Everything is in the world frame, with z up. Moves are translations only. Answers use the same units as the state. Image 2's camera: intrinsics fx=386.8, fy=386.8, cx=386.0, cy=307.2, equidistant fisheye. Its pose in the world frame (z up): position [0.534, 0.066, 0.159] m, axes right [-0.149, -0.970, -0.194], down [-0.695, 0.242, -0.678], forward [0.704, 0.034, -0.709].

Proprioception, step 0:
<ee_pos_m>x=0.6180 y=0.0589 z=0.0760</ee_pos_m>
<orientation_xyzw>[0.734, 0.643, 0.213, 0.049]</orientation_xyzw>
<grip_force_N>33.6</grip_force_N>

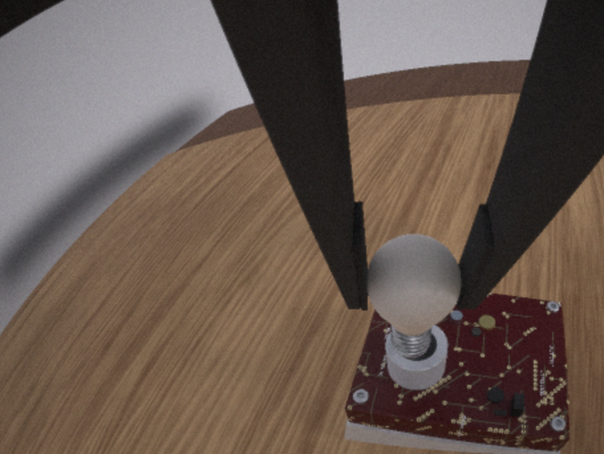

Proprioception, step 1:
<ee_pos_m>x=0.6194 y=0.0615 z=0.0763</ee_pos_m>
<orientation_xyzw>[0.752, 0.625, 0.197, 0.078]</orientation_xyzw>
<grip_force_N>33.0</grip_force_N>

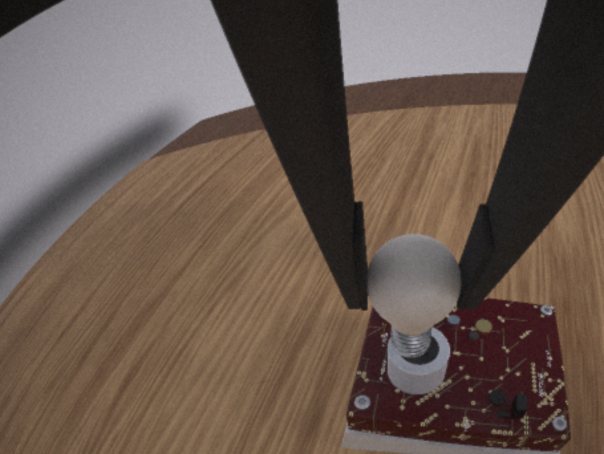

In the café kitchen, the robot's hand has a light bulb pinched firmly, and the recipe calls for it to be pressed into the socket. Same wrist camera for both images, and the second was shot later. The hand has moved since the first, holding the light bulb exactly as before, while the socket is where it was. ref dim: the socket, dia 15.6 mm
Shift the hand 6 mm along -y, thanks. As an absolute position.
x=0.6194 y=0.0555 z=0.0763
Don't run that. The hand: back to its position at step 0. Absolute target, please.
x=0.6180 y=0.0589 z=0.0760
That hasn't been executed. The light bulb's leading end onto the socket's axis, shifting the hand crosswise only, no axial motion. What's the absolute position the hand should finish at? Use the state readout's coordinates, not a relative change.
x=0.6230 y=0.0572 z=0.0757
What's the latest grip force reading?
33.0 N
